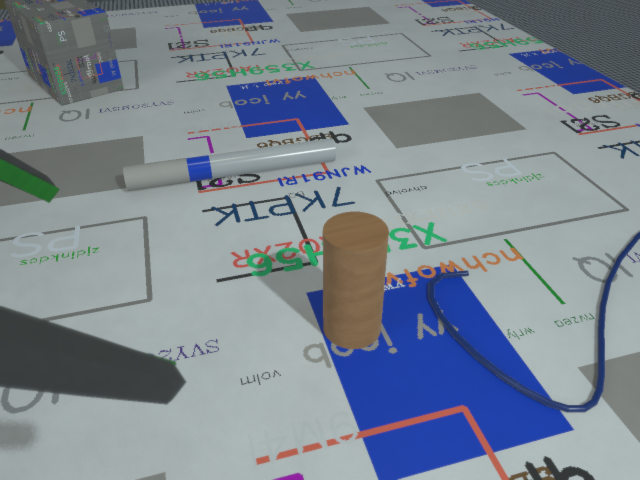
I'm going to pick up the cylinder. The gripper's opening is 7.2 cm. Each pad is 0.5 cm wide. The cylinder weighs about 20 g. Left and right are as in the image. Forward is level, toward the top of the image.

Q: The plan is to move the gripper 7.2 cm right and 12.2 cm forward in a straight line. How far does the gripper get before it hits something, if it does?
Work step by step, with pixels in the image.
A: Path of the gripper's tip: (100, 267) to (378, 66)
Height above the table: 11.6 cm to 11.6 cm
Nothing is in the way.
Answer: All the way
